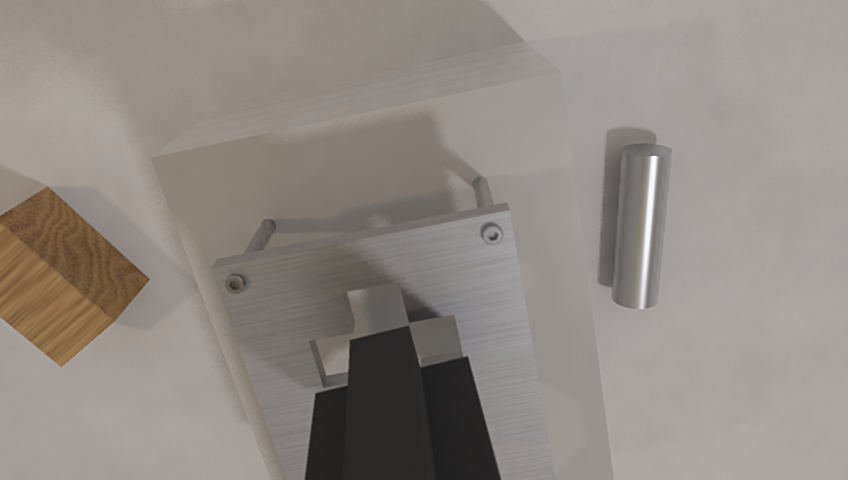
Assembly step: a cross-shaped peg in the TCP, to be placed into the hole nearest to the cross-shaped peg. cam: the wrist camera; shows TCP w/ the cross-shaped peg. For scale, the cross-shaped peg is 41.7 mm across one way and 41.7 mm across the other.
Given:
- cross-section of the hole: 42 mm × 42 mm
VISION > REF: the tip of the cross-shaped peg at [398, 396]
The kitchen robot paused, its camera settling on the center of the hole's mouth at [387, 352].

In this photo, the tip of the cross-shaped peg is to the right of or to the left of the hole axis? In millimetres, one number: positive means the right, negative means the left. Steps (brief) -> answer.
Leading end at [398, 396], hole at [387, 352]
Gap along the axis ≈ 13.2 mm
Pushed straight in, it lands at [400, 369]
Its miss has a component of 13.9 px to the right
Scale that way ≈ 3.49 px/mm
Offset = 13.9 / 3.49 = 4.0 mm
Answer: 4.0

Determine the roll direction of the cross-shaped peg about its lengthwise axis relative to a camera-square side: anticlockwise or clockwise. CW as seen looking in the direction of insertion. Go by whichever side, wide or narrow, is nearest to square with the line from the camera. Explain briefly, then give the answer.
Across its leading end, its midline runs from [328, 413] to [469, 379]
Square to the camera, that would run from [325, 402] to [470, 389]
So it's rolled about 10° anticlockwise
Answer: anticlockwise

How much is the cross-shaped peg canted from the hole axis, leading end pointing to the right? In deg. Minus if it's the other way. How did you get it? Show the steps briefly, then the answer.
Leading end at [398, 396]
30 mm back along its center line: [404, 470]
If it were straight, that would be at [393, 473]
The difference has a component of 9.8 px to the right
At about 4.35 px/mm, that's 9.8 / 4.35 = 2.3 mm
Its tail end leans asin(2.3 / 30) = 4° that way, so its leading end points to the left
Answer: -4

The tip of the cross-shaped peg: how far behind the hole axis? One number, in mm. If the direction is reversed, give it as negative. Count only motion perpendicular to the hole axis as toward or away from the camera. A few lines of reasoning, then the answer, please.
Leading end at [398, 396], hole at [387, 352]
Gap along the axis ≈ 13.2 mm
Pushed straight in, it lands at [400, 369]
Its miss has a component of 16.1 px away from the viewer
Scale that way ≈ 2.98 px/mm
Offset = 16.1 / 2.98 = 5.4 mm
Answer: 5.4

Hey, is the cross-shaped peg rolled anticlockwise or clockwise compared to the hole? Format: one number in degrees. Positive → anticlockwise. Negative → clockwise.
1

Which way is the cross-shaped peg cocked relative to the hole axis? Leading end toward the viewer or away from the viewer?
away

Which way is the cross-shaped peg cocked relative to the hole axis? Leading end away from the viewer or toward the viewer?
away

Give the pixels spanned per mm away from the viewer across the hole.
3.0

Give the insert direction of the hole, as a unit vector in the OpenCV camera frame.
[0.00, -0.38, 0.92]

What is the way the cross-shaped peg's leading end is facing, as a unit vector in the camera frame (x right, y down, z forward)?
[-0.08, -0.35, 0.93]
